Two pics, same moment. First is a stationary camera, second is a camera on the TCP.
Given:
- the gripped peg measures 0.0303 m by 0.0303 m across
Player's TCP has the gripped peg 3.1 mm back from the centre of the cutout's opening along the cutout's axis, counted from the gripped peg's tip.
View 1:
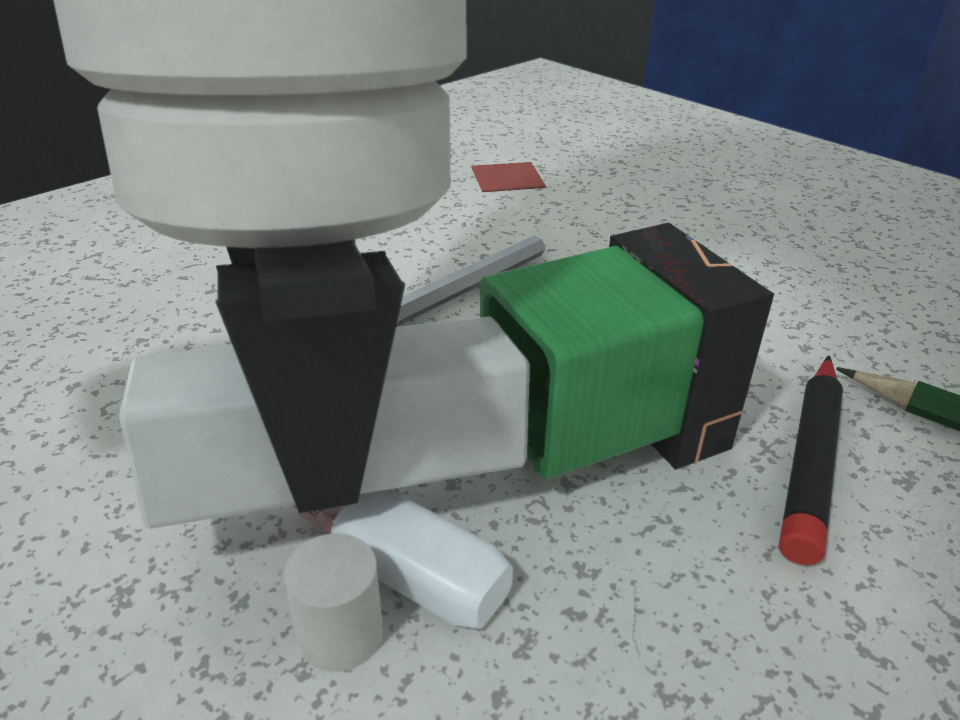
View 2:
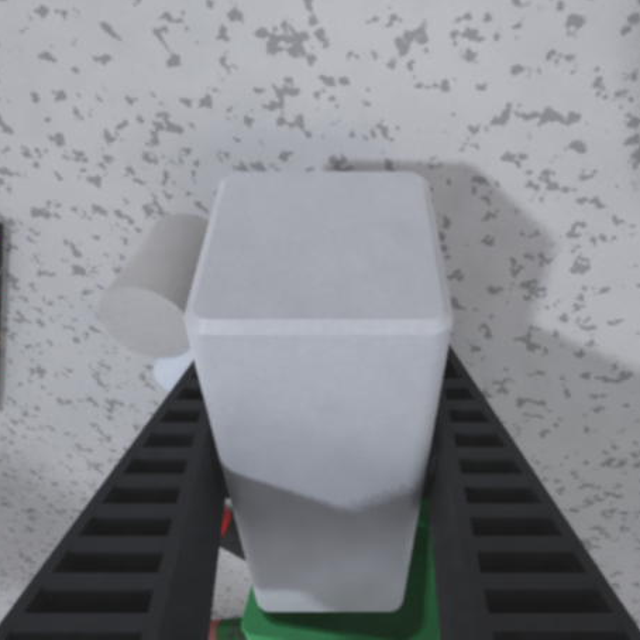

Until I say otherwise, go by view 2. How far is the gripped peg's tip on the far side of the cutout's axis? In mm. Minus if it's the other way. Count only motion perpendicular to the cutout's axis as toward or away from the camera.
+1.7

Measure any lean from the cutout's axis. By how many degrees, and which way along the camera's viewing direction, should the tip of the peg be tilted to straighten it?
7° toward the camera

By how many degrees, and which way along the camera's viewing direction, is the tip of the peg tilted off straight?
7° away from the camera

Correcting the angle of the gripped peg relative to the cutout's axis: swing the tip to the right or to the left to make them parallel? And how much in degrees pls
Right, 7°

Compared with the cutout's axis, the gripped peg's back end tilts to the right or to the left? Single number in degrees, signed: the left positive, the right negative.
-7

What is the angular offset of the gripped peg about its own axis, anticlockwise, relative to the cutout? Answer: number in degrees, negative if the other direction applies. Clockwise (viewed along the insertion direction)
+10

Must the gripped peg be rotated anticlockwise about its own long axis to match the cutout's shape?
No
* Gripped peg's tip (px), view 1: (509, 388)
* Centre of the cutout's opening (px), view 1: (512, 377)
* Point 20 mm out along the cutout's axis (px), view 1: (442, 397)
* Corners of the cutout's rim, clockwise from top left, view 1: (485, 290), (549, 360), (541, 466), (483, 391)
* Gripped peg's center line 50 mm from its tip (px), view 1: (311, 416)
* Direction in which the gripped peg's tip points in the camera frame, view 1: [0.96, -0.12, 0.26]
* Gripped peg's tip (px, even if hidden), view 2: (330, 536)
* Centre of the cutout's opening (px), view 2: (351, 543)
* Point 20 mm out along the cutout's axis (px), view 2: (337, 495)
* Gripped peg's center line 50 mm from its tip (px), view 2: (326, 408)
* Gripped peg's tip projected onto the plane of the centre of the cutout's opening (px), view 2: (333, 543)
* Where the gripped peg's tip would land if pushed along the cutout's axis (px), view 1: (520, 385)
